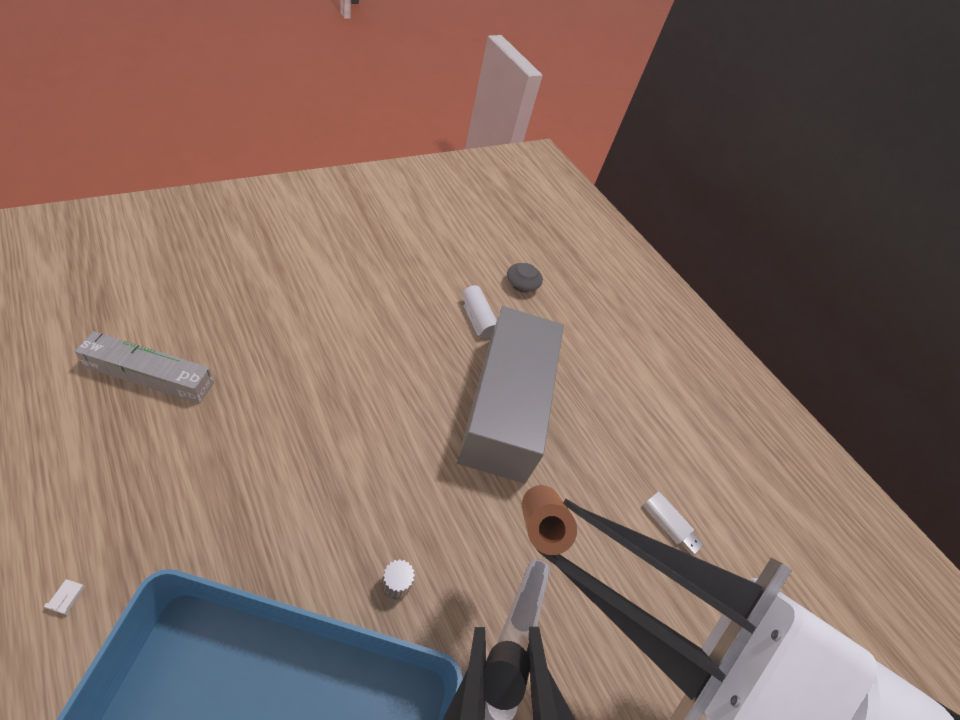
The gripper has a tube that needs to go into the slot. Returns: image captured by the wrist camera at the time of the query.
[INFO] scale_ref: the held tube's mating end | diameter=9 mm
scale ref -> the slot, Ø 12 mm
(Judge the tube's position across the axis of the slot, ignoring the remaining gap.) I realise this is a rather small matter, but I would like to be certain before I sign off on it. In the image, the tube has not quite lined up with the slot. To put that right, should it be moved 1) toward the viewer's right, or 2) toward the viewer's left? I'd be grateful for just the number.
1
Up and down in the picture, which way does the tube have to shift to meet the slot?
Up
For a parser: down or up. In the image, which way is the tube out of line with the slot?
down
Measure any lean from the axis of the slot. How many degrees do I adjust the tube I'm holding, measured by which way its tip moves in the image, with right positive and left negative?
-9.6°
